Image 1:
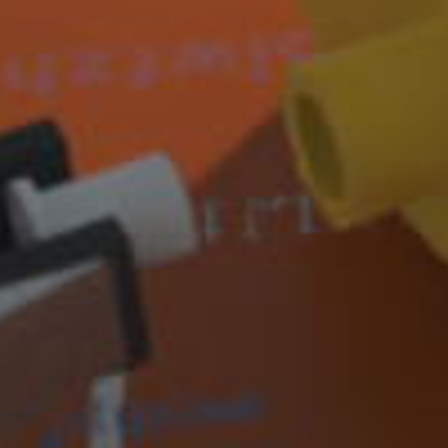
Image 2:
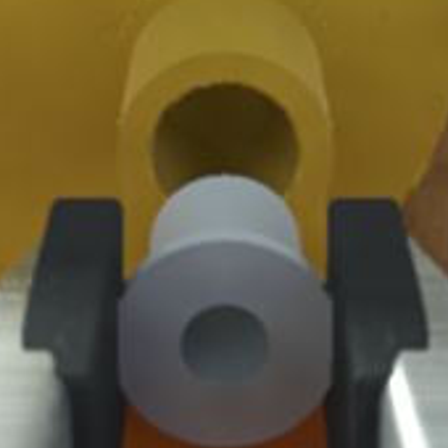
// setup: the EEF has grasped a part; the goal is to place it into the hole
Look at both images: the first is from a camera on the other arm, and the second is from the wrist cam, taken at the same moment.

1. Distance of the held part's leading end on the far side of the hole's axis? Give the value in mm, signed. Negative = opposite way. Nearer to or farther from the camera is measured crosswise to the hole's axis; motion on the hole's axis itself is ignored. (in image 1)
1

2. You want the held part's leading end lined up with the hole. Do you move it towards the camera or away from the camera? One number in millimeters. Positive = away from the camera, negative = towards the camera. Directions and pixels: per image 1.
-1
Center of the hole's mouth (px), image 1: (316, 148)
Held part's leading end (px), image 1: (175, 202)
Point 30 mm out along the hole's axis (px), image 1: (99, 223)
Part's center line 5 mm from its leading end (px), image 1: (138, 215)
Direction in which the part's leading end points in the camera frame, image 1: [0.90, -0.33, 0.28]
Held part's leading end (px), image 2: (225, 244)
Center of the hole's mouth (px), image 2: (225, 155)
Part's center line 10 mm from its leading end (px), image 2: (225, 294)
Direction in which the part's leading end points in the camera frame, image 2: [0.00, -0.29, 0.96]
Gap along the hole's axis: 20 mm
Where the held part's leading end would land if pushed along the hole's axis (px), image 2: (224, 163)
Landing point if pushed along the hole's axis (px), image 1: (316, 153)
